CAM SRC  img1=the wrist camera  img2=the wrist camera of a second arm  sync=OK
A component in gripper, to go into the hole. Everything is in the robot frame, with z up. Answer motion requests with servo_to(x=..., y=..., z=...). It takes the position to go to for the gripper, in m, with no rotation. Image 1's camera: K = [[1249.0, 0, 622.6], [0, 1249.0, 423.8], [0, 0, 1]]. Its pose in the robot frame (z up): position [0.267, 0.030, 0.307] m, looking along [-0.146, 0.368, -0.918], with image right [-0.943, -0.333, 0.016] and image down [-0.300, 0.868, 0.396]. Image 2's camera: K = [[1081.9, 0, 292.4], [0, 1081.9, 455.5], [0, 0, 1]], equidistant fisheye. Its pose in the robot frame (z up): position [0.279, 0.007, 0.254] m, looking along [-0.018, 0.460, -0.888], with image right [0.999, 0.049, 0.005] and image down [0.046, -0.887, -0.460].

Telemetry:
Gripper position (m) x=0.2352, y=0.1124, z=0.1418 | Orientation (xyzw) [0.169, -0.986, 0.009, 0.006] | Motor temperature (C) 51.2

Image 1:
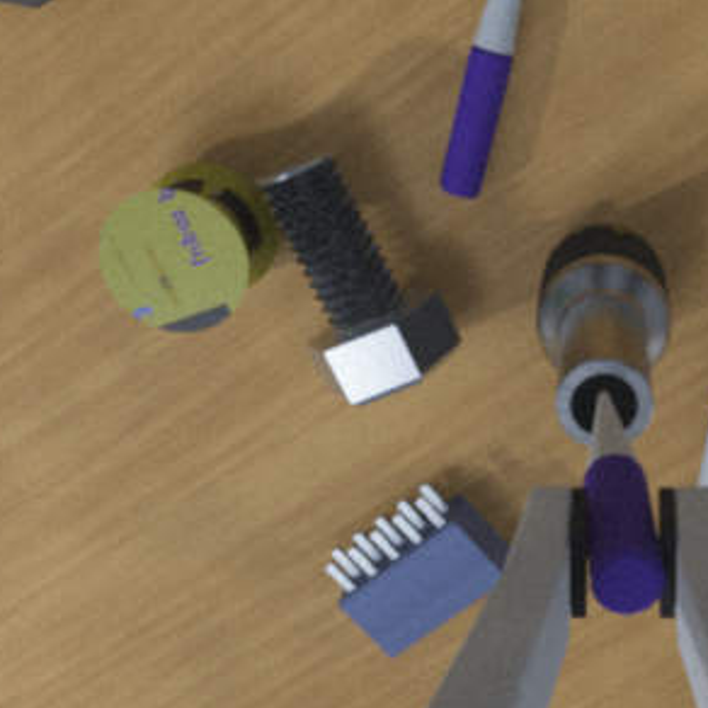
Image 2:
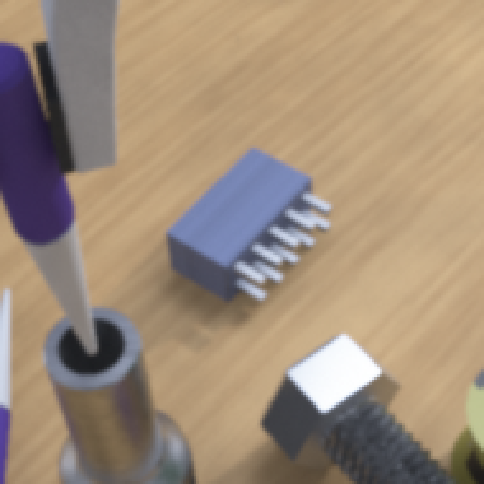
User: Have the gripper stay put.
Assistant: servo_to(x=0.2352, y=0.1124, z=0.1418)
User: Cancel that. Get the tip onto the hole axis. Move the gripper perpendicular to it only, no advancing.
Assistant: servo_to(x=0.2339, y=0.1157, z=0.1418)
